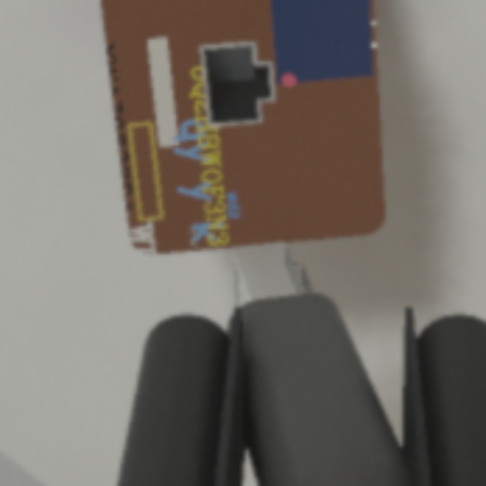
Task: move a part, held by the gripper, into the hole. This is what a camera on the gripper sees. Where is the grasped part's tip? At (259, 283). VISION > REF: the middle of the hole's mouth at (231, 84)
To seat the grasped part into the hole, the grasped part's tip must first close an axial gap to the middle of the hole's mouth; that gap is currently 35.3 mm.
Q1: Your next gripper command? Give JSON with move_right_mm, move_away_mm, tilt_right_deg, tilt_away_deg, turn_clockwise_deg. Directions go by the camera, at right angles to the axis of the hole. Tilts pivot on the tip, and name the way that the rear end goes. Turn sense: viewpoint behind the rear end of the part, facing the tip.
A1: {"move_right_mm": -2.3, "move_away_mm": -12.4, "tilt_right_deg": -9, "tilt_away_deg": 0, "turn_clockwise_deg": -4}
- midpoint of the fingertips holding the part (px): (323, 384)
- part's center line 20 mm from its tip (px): (291, 371)
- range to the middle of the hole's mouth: 21.9 cm
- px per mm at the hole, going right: 6.8
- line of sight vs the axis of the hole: 24°
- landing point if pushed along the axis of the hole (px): (251, 159)
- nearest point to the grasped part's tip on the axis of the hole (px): (236, 198)
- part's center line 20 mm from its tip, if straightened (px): (265, 374)
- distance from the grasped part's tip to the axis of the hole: 13 mm
